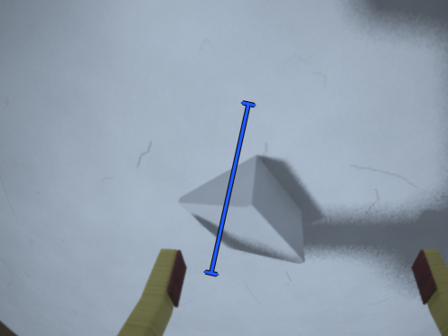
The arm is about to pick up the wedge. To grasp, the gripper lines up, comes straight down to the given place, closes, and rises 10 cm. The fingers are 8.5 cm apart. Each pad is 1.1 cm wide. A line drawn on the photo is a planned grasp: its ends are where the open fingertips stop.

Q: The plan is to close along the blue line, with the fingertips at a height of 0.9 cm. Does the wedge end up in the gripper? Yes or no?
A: No
